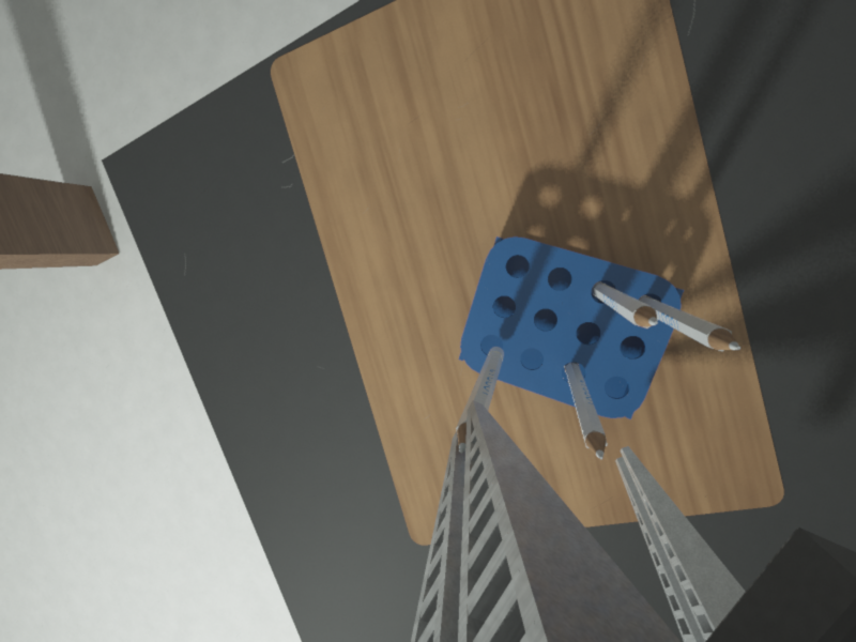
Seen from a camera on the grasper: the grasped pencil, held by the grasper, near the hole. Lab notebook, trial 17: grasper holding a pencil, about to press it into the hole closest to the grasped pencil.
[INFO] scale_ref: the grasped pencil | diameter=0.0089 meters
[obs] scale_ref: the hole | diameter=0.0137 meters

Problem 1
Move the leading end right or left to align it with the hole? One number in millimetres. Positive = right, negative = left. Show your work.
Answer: Leading end at x=496, y=353, hole at x=491, y=345
Gap along the axis ≈ 6.1 mm
Pushed straight in, it lands at x=497, y=351
Its miss has a component of 6.0 px right
Scale that way ≈ 1.64 px/mm
Offset = 6.0 / 1.64 = 3.7 mm
Answer: -3.7

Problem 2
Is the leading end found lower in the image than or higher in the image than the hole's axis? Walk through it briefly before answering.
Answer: Leading end at x=496, y=353, hole at x=491, y=345
Gap along the axis ≈ 6.1 mm
Pushed straight in, it lands at x=497, y=351
Its miss has a component of 5.3 px toward the bottom of the picture
Scale that way ≈ 1.59 px/mm
Offset = 5.3 / 1.59 = 3.3 mm
Answer: Lower

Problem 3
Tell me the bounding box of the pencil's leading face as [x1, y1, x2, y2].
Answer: [490, 347, 502, 359]

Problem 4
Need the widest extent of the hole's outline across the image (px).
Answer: 22 px

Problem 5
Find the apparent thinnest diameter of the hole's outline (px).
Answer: 21 px

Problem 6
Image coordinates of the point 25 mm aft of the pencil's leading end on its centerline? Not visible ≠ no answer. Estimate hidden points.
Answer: x=492, y=364

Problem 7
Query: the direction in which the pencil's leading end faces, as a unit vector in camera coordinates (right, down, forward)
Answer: [0.24, -0.14, 0.96]

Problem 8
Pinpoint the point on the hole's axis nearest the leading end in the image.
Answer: x=490, y=347

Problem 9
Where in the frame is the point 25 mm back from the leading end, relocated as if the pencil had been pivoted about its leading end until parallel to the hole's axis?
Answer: x=492, y=364
